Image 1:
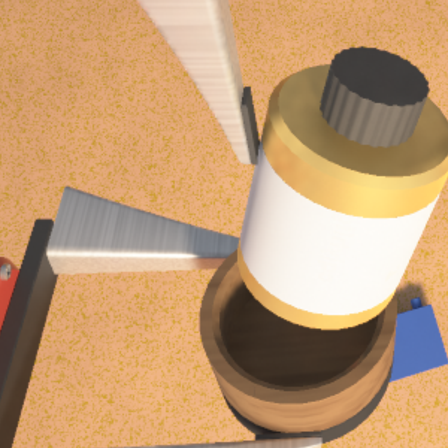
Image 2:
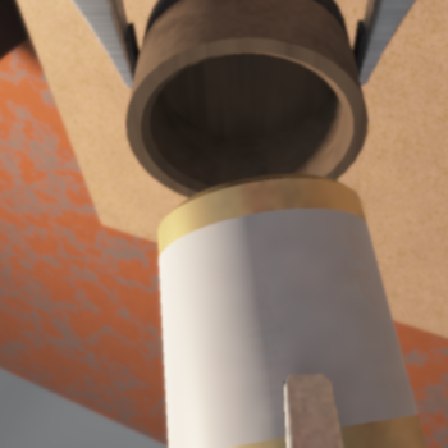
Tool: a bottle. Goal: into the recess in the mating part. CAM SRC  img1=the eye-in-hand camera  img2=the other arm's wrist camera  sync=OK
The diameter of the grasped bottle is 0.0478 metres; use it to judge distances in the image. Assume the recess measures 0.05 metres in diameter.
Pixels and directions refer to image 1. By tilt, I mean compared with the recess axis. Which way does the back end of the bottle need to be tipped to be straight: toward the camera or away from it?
The back end needs to be tipped toward the camera.
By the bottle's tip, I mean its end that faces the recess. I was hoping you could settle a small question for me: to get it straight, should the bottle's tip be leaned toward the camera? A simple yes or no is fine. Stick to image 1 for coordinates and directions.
No
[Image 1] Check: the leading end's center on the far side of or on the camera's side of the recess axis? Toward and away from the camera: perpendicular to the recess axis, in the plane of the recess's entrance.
far side
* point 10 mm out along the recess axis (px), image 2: (247, 165)
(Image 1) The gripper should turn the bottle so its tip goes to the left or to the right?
So the tip goes to the right.
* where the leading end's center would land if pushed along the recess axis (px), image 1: (321, 296)
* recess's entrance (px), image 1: (299, 305)
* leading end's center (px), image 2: (259, 213)
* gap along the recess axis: 19 mm
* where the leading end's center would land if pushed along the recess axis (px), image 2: (257, 153)
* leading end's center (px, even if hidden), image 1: (318, 264)
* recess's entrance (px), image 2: (247, 135)
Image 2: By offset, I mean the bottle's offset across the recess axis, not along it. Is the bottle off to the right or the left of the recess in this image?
The right
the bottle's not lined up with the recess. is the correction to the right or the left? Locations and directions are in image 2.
to the left
